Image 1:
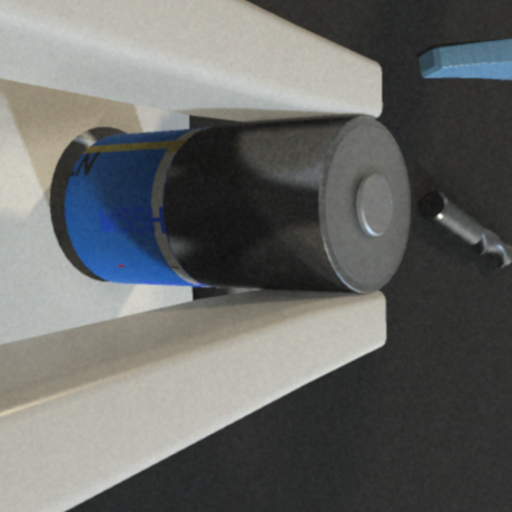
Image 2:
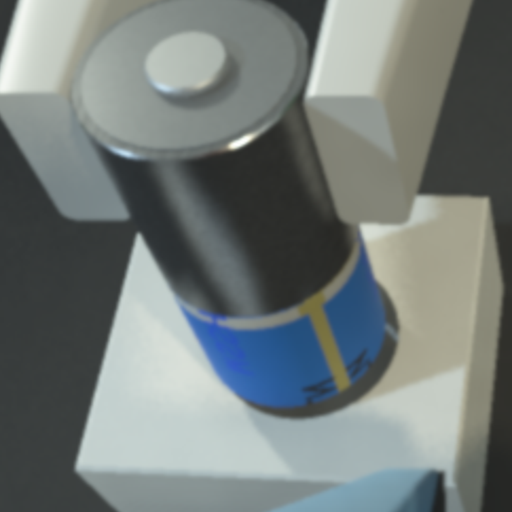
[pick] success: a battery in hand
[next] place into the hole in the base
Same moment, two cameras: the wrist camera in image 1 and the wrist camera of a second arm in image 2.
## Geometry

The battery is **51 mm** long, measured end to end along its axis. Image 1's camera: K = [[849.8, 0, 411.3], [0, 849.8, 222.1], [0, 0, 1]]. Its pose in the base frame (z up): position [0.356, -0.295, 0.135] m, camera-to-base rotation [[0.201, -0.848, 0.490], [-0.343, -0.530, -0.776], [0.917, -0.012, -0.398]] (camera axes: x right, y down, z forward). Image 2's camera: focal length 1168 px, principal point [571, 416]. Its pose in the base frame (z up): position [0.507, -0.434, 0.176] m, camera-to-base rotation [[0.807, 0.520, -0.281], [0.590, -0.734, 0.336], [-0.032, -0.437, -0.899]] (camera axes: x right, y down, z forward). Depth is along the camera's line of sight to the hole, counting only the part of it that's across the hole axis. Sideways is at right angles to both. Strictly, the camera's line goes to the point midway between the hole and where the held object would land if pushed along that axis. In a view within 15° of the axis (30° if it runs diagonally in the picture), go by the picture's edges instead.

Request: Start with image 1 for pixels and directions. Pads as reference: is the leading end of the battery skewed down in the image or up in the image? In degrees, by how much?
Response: 0°

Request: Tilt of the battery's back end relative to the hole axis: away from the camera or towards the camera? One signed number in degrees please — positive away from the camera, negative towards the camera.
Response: -5

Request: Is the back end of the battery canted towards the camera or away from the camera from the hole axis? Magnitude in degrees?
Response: towards, 5°

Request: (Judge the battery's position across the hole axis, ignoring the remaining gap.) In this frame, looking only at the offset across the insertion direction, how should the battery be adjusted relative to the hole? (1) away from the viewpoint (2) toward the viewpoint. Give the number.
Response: 2

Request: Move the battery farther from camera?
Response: No
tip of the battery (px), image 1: [125, 209]
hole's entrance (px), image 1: [110, 204]
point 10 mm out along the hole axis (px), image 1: [156, 203]
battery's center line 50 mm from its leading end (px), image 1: [371, 204]
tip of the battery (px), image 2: [297, 331]
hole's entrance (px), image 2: [308, 336]
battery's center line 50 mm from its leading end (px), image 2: [189, 68]
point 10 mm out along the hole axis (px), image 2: [291, 301]
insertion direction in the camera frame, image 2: [0.03, 0.44, 0.90]
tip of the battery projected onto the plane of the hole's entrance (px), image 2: [301, 340]
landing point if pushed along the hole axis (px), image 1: [113, 209]
